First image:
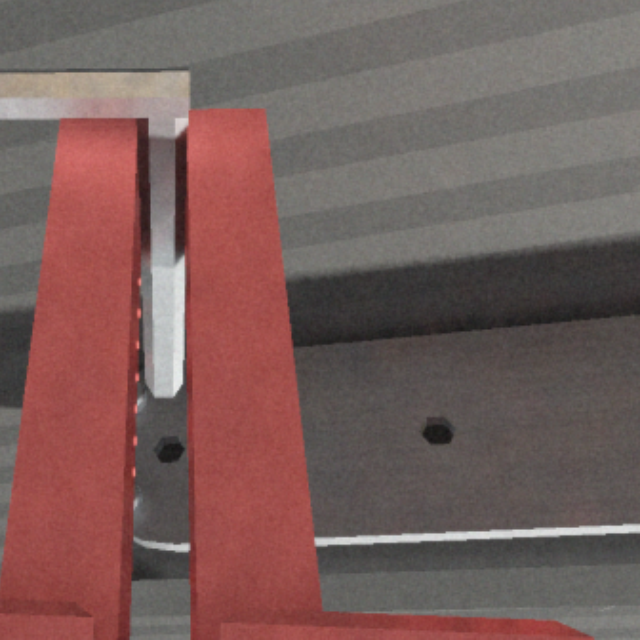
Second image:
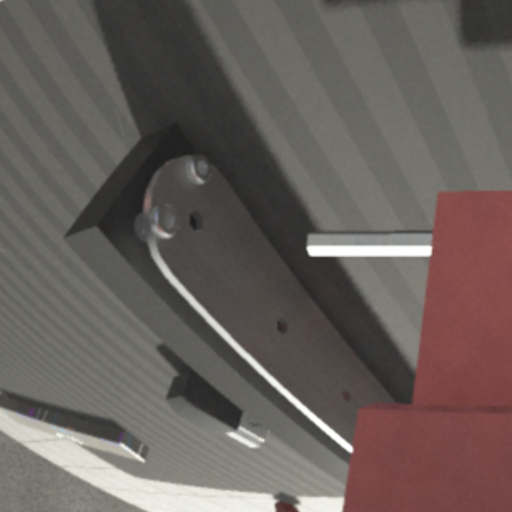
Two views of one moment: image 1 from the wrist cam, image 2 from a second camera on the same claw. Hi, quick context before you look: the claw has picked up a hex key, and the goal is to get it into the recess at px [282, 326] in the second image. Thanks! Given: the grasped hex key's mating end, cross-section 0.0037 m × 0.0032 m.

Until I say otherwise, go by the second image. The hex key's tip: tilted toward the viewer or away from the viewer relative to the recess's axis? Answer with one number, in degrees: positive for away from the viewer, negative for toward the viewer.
-9
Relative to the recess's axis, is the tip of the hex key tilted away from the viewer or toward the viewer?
toward
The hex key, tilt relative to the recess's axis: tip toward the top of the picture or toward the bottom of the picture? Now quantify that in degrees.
9° up
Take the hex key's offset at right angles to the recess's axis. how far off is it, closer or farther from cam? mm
closer, 23.4 mm
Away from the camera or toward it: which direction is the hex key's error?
Toward the camera.
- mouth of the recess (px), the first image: [437, 430]
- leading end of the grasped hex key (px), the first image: [164, 383]
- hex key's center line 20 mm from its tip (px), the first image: [163, 253]
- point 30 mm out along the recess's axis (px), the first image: [429, 262]
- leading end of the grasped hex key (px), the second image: [310, 243]
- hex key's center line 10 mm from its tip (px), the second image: [373, 243]
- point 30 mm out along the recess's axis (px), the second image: [412, 309]
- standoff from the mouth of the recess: 23.8 mm
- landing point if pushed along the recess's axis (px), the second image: [198, 266]
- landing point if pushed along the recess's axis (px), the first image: [210, 496]
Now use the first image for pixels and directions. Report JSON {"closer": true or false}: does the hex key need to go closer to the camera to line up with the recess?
{"closer": false}
